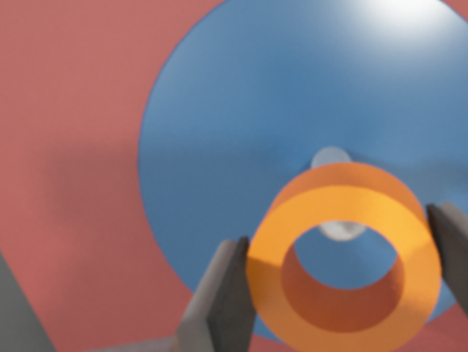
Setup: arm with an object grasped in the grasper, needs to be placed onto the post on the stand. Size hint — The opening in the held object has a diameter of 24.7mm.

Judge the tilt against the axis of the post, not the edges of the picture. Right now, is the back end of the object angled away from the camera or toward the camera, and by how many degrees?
Away from the camera, 2 degrees
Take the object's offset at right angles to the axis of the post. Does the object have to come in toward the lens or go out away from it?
in
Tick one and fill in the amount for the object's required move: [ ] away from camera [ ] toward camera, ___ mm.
Toward camera, 4.1 mm
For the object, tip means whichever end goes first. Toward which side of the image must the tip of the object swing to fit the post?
Left
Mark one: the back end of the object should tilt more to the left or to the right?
right
